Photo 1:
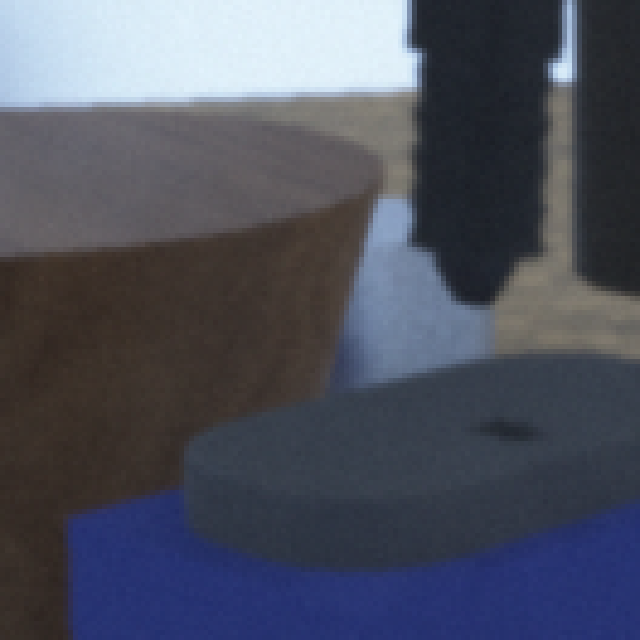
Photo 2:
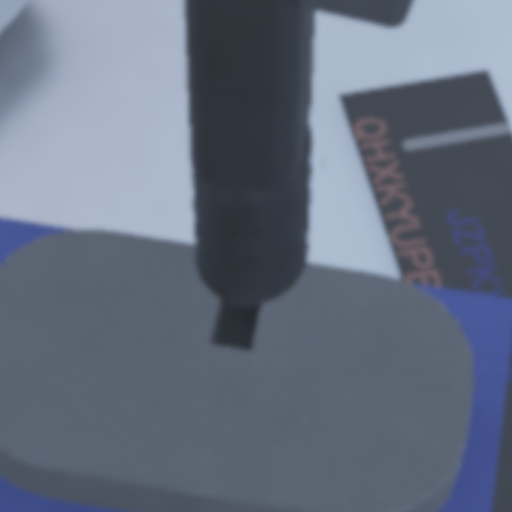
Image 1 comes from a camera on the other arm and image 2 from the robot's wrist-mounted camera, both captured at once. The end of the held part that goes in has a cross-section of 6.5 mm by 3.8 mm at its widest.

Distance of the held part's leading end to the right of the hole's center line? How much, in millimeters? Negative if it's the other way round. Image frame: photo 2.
1
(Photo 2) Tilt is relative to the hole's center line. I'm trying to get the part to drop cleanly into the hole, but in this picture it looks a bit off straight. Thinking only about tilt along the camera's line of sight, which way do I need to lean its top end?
Toward the camera
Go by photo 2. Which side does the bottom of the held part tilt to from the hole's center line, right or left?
right
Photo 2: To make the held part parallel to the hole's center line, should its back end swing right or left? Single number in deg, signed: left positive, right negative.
-2
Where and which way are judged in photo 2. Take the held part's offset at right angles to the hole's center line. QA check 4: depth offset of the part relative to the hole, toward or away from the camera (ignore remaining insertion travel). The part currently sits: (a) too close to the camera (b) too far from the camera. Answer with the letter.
a
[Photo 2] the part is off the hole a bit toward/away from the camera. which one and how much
toward, 3 mm
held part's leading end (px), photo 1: (473, 304)
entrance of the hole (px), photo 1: (508, 429)
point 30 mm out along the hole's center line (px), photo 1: (507, 100)
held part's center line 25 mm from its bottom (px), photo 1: (486, 26)
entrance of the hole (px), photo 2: (236, 318)
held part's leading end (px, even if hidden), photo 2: (251, 281)
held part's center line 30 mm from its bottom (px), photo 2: (251, 73)
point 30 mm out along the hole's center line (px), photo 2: (247, 138)
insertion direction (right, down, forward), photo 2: [-0.04, 0.51, 0.86]
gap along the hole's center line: 11 mm
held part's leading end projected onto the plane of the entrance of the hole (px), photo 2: (247, 343)
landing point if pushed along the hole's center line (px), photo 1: (473, 427)
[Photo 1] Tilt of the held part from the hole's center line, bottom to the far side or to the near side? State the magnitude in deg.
near side, 1 degree
